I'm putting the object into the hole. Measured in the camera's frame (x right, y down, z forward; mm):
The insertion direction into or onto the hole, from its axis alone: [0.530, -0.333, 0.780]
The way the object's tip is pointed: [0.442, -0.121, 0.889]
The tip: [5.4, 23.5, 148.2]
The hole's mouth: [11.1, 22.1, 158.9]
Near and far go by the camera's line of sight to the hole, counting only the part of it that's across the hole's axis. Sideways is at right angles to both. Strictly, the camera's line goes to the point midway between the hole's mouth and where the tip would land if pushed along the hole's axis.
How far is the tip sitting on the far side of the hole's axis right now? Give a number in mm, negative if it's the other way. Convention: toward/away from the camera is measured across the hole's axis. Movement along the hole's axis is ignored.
-2.7

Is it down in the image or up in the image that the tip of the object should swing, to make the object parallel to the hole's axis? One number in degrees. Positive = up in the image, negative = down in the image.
5

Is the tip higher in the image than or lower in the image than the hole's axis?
higher

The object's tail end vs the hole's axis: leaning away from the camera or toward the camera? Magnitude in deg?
toward, 14°
